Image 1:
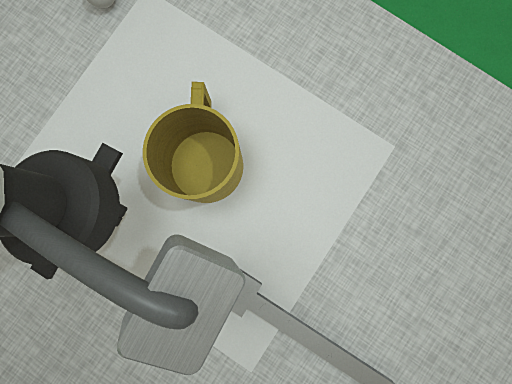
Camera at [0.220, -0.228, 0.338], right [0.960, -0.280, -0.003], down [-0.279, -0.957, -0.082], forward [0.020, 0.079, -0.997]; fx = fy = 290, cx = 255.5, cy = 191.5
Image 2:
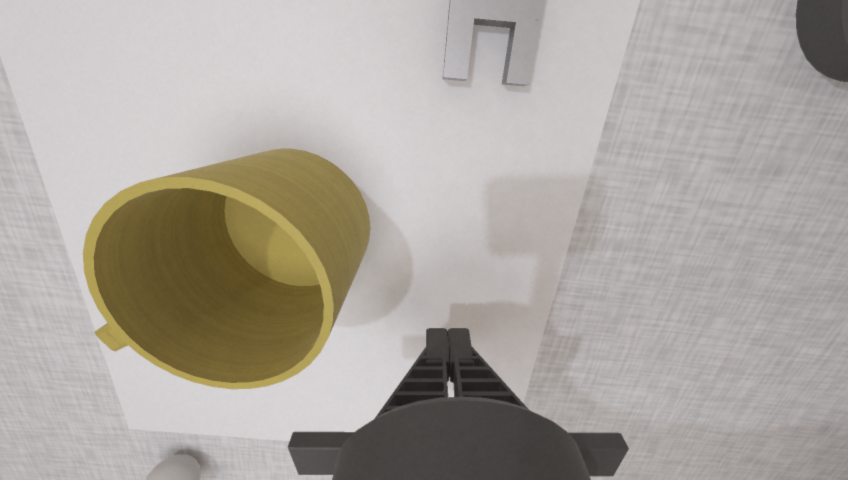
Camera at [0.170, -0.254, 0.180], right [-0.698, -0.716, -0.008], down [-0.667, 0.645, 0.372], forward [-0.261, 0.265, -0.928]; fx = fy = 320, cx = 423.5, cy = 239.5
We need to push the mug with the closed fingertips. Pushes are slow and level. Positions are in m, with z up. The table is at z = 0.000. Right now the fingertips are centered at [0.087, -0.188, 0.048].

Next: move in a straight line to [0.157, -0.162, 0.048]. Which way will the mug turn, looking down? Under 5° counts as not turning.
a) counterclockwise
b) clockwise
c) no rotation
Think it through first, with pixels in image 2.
The push goes from [447, 338] to [304, 281].
In image 2, it goes mostly left.
The center of mass is at [262, 250]. Projected to the push's height, it's at [247, 263].
The push's line passes through the center of mass.
Pushing left, through the center of mass, slides it with almost no turn.
Answer: c
